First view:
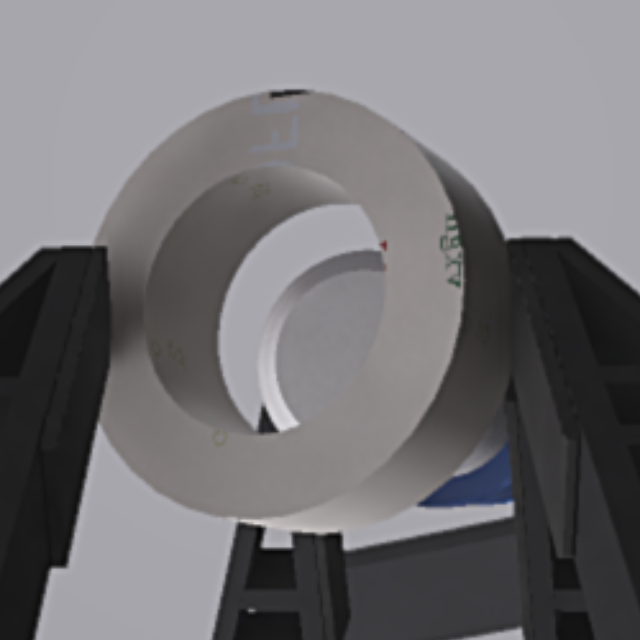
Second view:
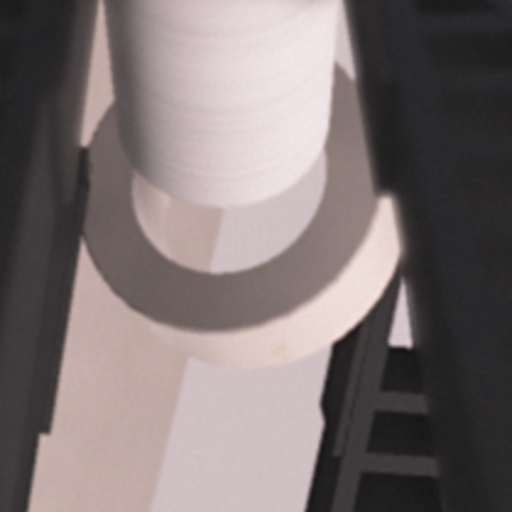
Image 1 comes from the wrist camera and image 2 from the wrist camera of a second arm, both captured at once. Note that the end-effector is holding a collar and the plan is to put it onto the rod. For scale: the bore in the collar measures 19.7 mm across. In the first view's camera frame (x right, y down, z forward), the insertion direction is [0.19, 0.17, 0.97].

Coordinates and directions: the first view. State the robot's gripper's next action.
Tilt the collar's back end 15° to the right and 6° toward the bottom of the picture, pivoting on its leading end. Shift the collar 2 mm toward the bottom of the picture. Then push it straight on.
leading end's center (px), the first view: (329,327)
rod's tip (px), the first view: (363,360)
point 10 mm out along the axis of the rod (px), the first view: (340,351)
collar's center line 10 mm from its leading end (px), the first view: (268,301)
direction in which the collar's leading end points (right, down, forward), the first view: [0.44, 0.26, 0.86]
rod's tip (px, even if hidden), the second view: (222,124)
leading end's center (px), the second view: (227,174)
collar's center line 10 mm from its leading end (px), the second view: (253,212)
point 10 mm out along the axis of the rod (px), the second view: (223,179)
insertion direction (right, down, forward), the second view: [0.00, -0.65, -0.76]
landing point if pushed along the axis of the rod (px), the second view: (227,108)
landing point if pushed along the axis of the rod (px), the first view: (357,340)
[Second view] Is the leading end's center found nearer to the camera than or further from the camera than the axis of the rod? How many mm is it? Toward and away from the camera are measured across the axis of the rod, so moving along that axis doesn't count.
2 mm further
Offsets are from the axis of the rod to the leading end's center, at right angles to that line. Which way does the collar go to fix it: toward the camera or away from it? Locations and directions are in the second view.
Toward the camera, 2 mm.
